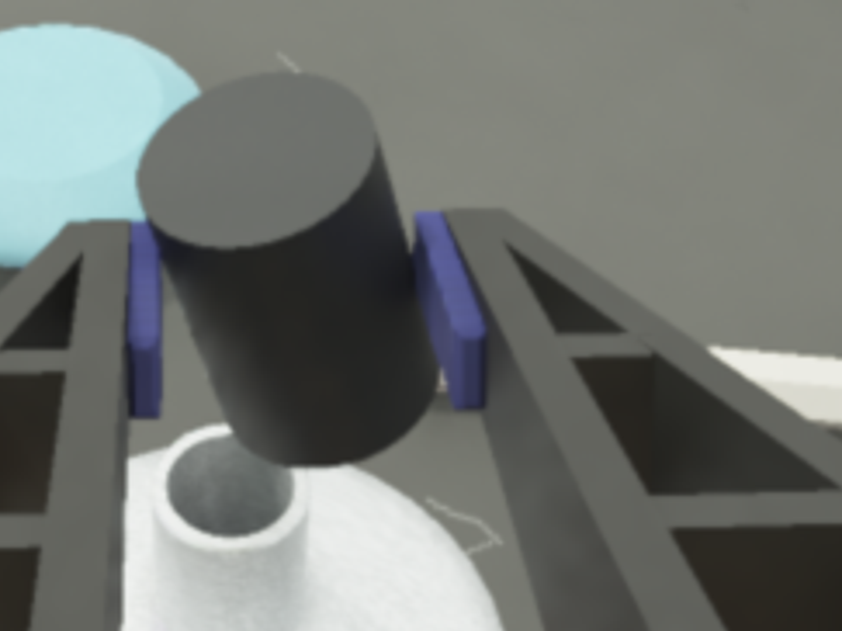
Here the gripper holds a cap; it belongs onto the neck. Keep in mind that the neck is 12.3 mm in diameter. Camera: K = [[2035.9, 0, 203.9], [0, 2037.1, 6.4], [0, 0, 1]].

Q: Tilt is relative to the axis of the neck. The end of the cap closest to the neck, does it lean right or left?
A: It leans right.
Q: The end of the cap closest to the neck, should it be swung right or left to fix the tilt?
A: It should be swung left.
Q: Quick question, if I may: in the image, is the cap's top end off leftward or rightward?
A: It is off 14.0° leftward.
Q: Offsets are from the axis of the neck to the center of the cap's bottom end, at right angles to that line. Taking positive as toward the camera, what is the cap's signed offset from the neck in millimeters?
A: +0.8 mm
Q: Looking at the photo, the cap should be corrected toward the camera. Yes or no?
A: No
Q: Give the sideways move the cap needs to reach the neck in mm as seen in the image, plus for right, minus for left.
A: -7.3 mm
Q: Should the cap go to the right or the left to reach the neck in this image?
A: The left
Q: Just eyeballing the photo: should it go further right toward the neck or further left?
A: It should go further left.
